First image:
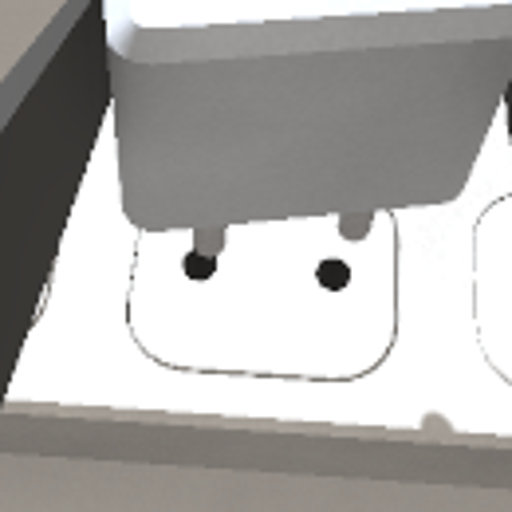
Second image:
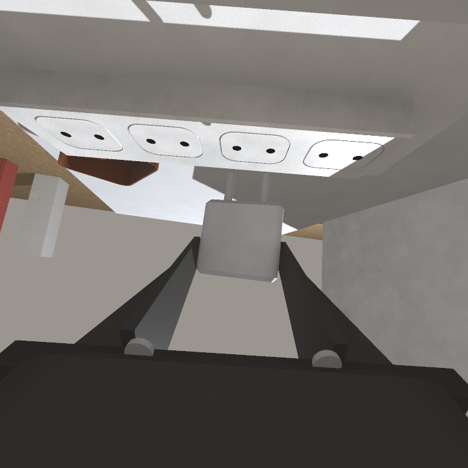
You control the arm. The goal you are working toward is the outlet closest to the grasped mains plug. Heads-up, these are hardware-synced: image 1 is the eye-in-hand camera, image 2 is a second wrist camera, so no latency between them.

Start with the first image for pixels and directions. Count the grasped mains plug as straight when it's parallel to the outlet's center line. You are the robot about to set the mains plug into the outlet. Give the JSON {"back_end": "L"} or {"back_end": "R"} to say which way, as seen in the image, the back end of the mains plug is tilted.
{"back_end": "R"}
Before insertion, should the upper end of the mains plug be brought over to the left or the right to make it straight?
left
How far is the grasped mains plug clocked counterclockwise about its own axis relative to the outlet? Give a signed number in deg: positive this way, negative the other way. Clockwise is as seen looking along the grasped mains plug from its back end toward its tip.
12
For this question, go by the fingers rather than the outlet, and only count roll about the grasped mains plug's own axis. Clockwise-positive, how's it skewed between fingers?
-12°
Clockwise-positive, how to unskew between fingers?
+12°
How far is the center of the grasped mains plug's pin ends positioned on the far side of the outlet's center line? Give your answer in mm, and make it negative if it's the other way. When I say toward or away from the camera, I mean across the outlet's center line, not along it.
-1.9
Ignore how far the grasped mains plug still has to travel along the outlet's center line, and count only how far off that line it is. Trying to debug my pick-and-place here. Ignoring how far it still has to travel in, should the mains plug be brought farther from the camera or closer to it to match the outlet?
Farther
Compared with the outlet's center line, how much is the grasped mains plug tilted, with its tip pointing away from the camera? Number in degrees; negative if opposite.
0
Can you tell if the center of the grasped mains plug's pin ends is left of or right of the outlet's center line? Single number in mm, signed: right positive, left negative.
1.8
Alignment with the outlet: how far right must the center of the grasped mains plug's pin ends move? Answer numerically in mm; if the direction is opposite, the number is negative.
-1.8
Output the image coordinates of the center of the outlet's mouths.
[266, 269]
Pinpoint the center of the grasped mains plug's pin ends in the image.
[282, 235]
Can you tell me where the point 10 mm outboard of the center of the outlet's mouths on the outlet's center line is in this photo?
[268, 238]
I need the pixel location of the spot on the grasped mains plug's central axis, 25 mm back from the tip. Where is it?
[297, 140]
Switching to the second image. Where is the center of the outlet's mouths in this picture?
[253, 149]
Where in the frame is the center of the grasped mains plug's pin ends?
[248, 173]
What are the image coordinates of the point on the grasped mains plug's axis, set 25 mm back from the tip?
[243, 218]
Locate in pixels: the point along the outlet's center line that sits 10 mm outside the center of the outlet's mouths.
[252, 166]
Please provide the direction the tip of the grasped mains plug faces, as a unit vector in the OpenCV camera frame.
[0.12, -0.98, 0.18]
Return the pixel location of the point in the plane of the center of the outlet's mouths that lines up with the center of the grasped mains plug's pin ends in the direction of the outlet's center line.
[250, 147]
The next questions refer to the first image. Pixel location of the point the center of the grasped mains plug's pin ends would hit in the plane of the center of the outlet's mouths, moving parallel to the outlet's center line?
[278, 282]
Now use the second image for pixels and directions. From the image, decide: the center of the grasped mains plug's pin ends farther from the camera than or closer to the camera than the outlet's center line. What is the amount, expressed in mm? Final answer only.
1.9 mm closer
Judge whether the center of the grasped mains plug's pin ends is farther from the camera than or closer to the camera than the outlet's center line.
closer
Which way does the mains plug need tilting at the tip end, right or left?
Left
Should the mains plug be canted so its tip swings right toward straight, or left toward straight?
Left
